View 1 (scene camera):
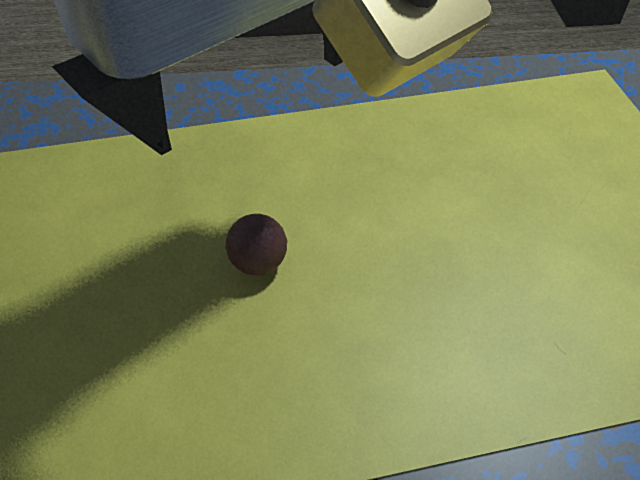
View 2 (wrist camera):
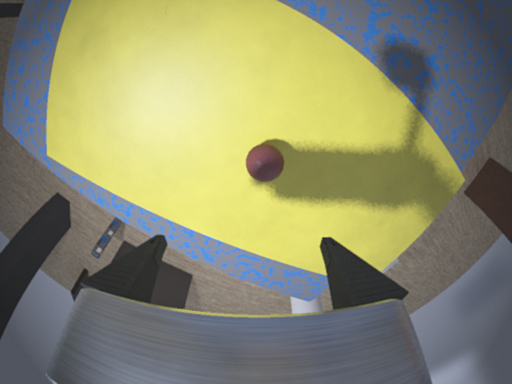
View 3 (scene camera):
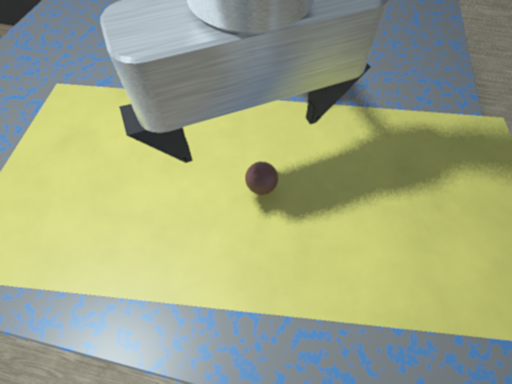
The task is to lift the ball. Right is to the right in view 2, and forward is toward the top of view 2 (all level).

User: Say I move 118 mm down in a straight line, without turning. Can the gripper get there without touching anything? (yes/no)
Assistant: no
